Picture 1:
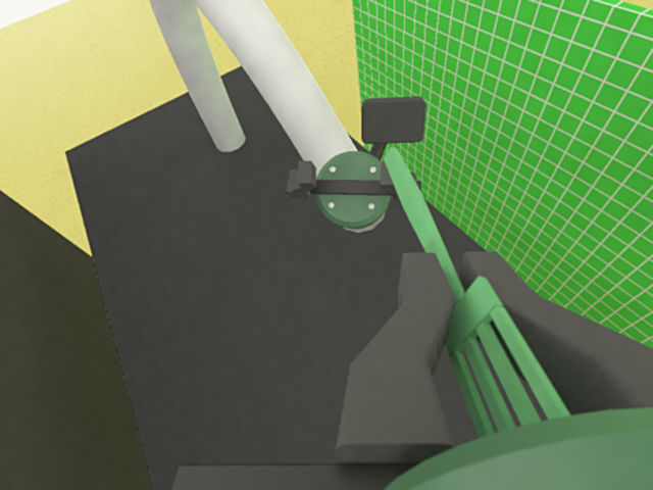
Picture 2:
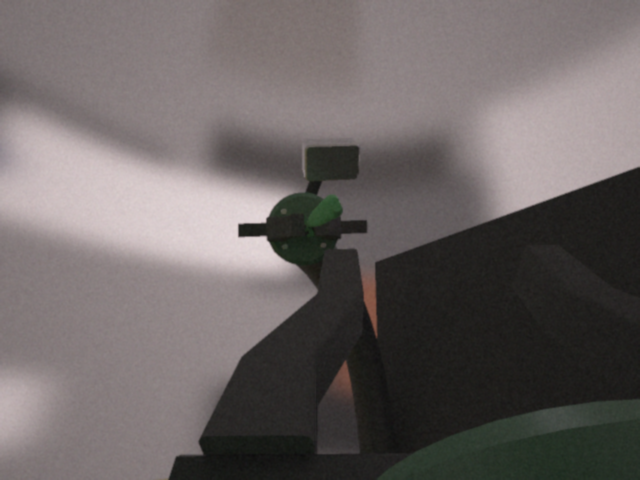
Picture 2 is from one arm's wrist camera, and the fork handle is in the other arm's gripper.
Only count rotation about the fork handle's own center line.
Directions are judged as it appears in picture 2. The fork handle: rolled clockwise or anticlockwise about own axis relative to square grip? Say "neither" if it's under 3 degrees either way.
Anticlockwise

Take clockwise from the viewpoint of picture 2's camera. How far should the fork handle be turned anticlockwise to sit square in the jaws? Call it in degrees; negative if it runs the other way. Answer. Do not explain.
-23

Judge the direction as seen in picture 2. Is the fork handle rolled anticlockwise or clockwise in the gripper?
Anticlockwise
